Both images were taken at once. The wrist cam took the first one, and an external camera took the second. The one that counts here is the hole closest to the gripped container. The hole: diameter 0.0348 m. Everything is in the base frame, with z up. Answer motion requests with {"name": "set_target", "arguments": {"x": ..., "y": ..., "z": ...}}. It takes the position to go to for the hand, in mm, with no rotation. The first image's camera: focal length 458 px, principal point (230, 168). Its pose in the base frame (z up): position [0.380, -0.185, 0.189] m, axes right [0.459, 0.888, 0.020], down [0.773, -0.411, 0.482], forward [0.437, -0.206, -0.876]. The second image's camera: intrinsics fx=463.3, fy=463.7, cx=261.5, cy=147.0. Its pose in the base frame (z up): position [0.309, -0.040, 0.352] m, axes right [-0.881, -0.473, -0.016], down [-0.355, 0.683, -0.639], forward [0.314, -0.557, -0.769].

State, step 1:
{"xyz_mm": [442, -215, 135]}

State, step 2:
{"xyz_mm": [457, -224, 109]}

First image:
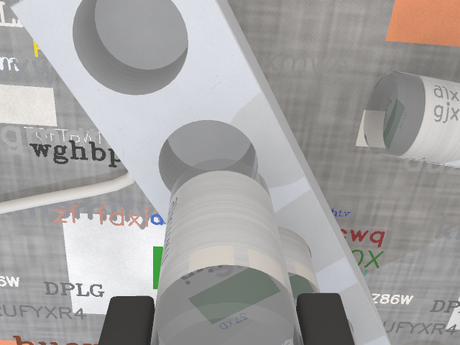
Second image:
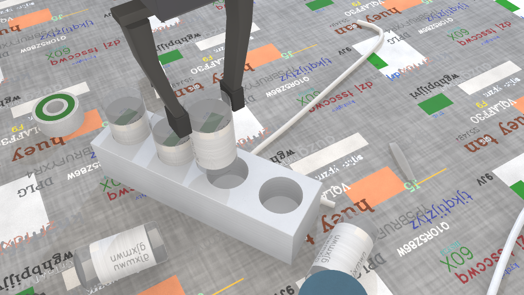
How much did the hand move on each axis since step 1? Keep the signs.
[15, -9, -26]
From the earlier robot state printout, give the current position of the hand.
[457, -224, 109]
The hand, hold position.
{"name": "set_target", "arguments": {"x": 457, "y": -224, "z": 109}}
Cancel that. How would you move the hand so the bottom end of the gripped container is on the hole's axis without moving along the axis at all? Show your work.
Now at [457, -224, 109]
Move by [-9, 0, 0]
x: 457 - 9 = 448
y: -224 + 0 = -224
z: 109 + 0 = 109
Final answer: {"name": "set_target", "arguments": {"x": 448, "y": -224, "z": 109}}
